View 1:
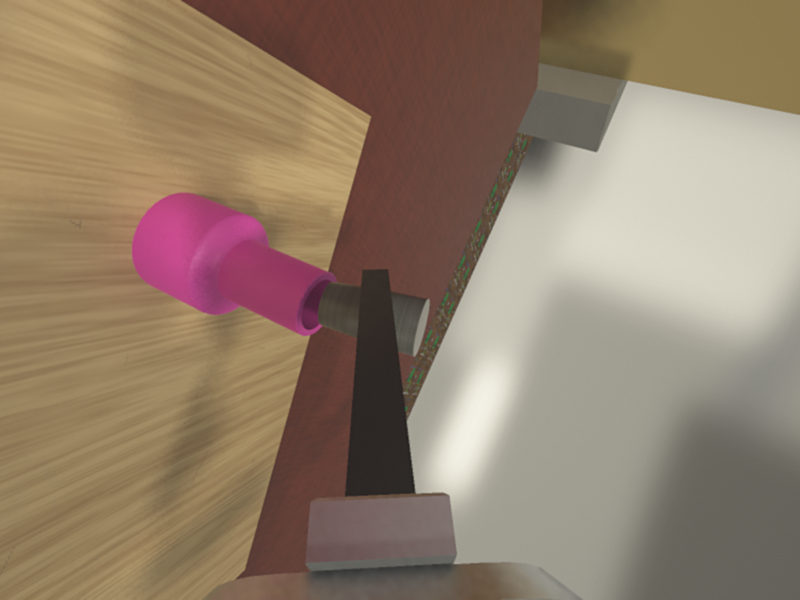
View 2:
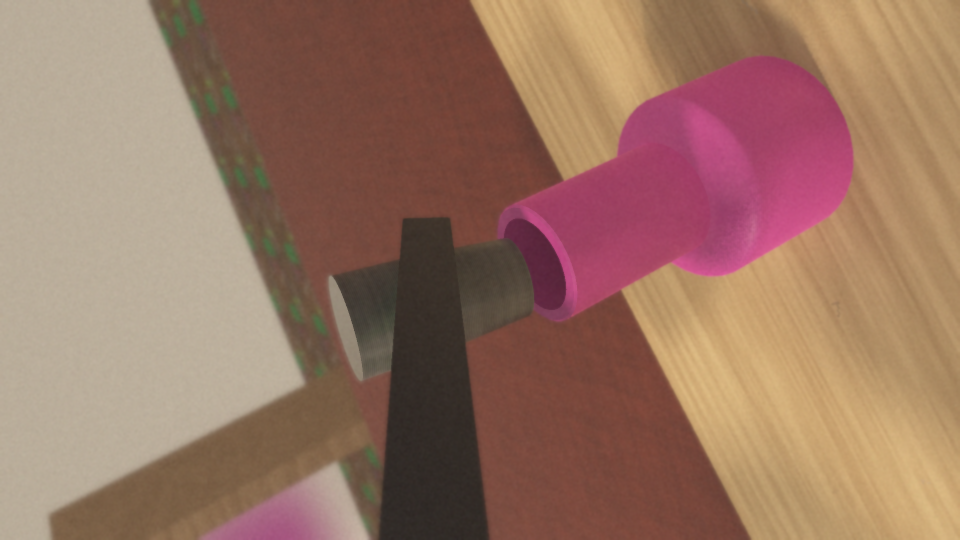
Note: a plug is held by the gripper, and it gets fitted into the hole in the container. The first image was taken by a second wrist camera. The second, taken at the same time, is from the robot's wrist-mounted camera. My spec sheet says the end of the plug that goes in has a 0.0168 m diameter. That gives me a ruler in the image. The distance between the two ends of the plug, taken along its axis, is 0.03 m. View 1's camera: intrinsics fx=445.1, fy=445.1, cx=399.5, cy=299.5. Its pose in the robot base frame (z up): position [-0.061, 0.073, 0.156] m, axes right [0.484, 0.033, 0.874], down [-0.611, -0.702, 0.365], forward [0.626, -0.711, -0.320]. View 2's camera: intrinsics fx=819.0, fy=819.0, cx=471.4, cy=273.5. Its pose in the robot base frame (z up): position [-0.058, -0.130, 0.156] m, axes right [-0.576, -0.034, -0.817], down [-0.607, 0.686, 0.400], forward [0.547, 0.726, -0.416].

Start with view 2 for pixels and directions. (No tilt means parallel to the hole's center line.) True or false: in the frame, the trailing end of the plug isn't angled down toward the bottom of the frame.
True
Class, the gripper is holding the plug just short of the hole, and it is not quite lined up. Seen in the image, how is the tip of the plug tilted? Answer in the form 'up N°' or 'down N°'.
down 9.6°
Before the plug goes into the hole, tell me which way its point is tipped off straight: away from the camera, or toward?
Toward
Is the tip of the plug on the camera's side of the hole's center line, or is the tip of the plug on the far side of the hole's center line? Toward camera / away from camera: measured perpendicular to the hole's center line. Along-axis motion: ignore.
Far side
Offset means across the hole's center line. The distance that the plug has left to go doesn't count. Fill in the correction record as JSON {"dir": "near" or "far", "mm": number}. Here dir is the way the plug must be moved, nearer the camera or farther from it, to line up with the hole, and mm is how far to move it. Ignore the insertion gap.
{"dir": "near", "mm": 1.8}
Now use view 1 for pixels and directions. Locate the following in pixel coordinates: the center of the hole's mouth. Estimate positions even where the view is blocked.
(318, 304)
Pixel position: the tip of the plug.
(327, 303)
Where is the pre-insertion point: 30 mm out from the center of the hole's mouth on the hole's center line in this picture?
(401, 342)
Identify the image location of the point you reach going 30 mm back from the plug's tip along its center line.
(420, 327)
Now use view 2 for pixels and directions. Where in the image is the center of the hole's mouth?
(533, 264)
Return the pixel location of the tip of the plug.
(515, 277)
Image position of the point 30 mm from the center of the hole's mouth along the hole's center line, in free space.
(383, 340)
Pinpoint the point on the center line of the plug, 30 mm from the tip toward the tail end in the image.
(347, 327)
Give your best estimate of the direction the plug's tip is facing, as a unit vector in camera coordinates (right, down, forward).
[0.92, -0.27, 0.30]
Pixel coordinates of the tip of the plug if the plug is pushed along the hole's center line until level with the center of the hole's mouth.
(530, 269)
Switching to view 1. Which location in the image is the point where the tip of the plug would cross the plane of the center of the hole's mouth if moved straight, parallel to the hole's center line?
(319, 299)
